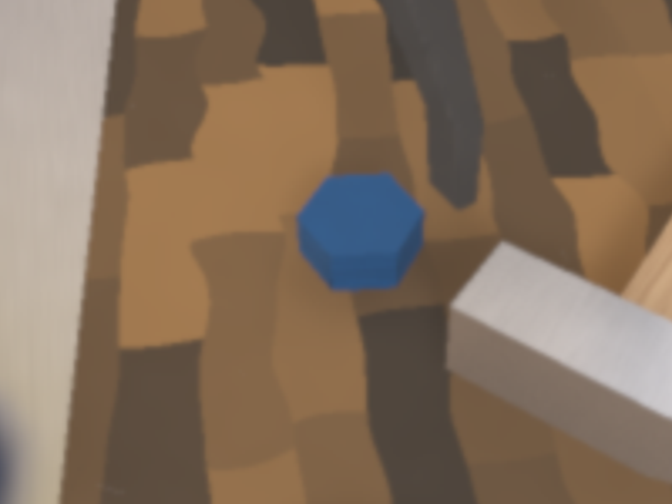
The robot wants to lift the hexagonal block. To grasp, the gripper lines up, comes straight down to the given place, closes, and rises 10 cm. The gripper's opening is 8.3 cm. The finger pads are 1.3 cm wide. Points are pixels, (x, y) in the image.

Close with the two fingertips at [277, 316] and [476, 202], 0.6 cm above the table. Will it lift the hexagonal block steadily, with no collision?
Yes
